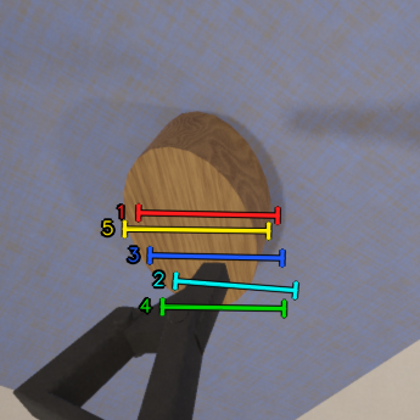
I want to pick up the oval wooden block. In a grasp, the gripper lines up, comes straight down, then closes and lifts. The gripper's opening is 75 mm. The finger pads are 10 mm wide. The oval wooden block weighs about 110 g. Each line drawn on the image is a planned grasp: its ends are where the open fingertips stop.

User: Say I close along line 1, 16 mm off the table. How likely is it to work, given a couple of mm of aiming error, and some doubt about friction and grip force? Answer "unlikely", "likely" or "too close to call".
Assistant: likely
